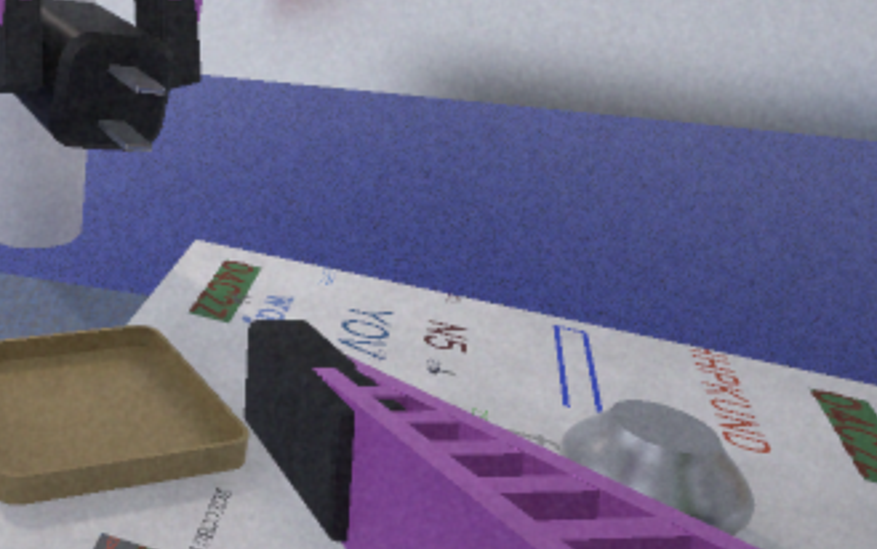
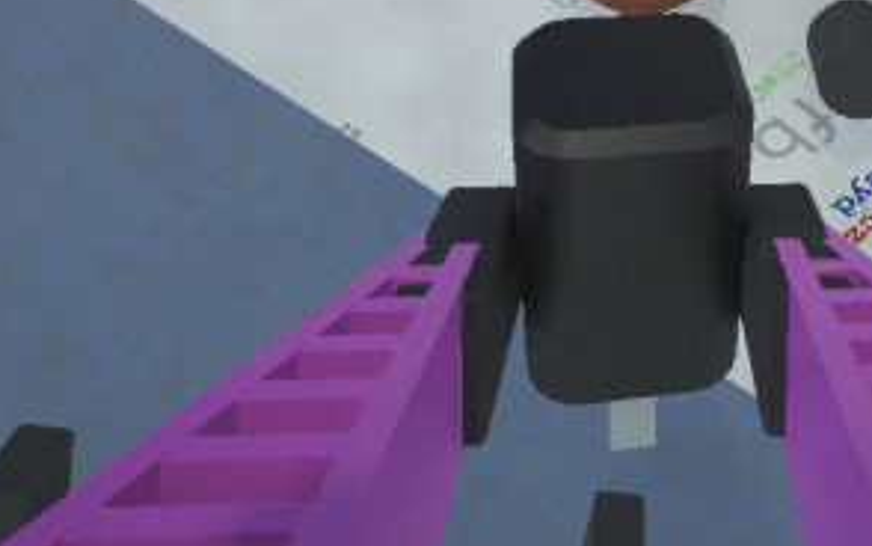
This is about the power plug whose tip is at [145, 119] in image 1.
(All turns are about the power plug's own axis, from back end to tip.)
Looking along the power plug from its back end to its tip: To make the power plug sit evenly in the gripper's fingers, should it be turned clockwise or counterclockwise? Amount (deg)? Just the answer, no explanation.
6° clockwise
